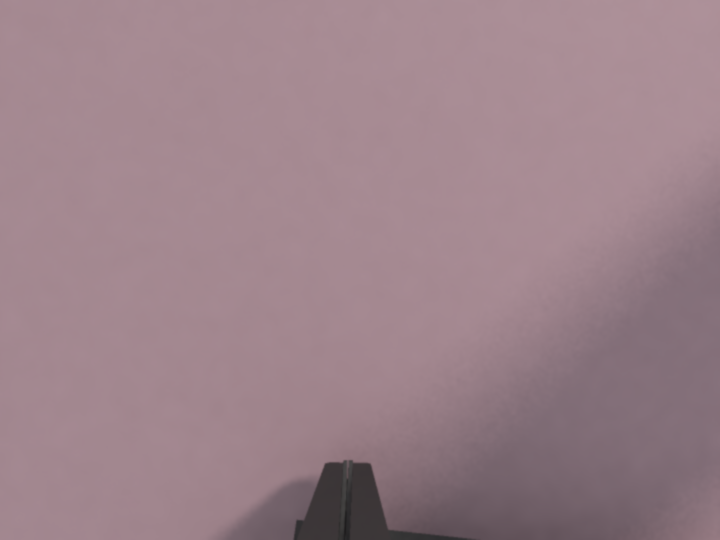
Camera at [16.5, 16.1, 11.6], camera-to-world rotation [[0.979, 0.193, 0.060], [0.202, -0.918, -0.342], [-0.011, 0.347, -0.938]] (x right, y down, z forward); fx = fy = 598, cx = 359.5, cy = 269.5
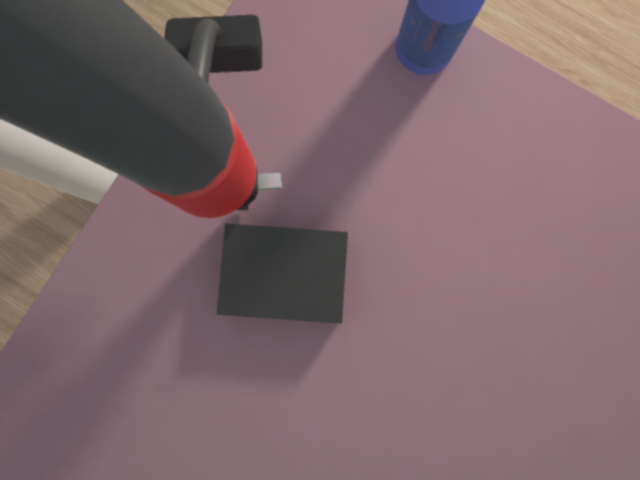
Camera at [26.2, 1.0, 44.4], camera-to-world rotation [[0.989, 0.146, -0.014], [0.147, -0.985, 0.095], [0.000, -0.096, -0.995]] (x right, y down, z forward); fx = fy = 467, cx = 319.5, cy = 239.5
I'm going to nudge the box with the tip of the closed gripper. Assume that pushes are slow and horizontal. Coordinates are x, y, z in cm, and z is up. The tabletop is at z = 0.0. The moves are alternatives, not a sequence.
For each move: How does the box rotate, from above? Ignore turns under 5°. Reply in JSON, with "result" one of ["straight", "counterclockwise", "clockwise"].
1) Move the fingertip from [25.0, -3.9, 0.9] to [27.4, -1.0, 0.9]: {"result": "counterclockwise"}
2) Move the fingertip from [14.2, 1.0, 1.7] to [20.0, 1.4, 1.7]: {"result": "straight"}
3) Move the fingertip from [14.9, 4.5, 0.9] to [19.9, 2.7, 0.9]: {"result": "straight"}
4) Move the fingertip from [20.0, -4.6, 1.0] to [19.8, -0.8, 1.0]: {"result": "clockwise"}
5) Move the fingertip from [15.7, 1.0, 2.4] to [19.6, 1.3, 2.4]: {"result": "straight"}
